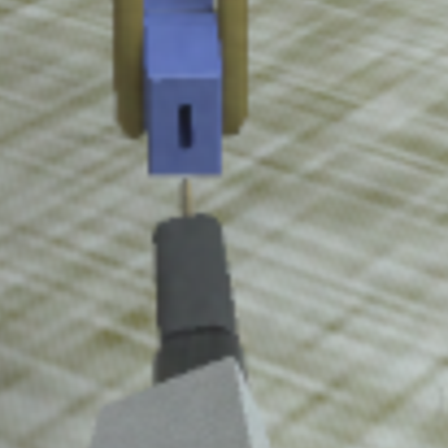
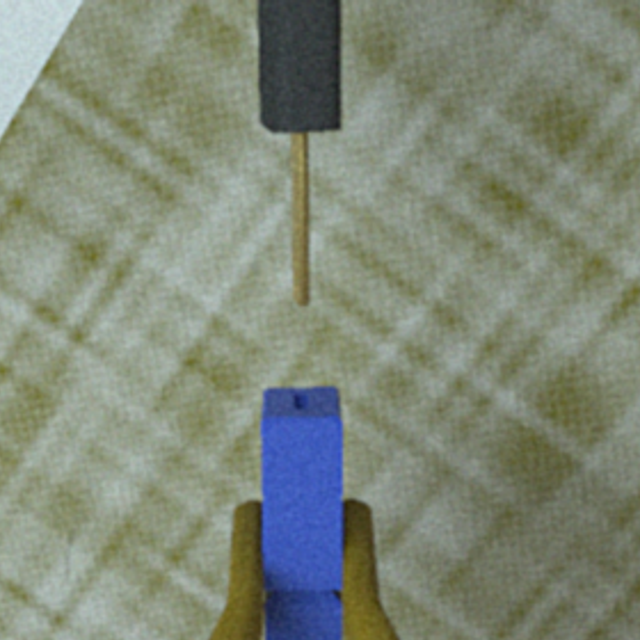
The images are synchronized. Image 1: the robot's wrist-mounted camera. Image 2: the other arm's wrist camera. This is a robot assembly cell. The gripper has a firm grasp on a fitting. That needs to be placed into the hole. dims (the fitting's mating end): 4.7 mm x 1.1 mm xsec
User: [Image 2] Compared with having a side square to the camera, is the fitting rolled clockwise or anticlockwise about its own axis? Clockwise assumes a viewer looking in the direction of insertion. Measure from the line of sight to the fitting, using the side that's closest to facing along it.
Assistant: anticlockwise

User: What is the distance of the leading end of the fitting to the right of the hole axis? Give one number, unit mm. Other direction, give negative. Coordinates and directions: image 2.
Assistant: 0.0

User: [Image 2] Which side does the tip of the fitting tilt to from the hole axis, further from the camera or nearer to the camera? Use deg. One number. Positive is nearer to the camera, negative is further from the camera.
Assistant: 0.0

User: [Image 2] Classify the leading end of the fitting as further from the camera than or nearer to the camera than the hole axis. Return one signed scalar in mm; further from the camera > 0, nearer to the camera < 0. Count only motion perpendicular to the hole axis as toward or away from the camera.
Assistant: +3.8

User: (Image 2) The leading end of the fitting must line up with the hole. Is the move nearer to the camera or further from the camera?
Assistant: nearer

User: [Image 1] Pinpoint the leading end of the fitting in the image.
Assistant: (188, 200)

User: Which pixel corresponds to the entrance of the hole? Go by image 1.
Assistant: (185, 126)

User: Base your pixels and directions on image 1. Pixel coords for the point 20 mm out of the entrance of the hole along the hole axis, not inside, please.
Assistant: (193, 216)

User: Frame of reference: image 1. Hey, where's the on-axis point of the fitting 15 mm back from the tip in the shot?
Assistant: (194, 272)

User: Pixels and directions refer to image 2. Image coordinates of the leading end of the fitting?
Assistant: (301, 301)

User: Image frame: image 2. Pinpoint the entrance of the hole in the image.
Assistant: (301, 401)

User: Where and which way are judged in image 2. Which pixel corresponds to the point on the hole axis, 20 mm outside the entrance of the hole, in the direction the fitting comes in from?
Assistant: (299, 176)

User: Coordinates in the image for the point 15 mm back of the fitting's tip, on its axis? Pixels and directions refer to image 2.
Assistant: (299, 130)

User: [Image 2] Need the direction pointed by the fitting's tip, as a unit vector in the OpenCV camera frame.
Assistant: [0.05, 0.92, 0.38]

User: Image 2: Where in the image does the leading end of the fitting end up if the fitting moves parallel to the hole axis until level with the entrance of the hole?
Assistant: (301, 390)

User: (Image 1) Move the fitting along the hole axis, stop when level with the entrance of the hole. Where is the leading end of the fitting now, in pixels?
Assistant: (185, 163)
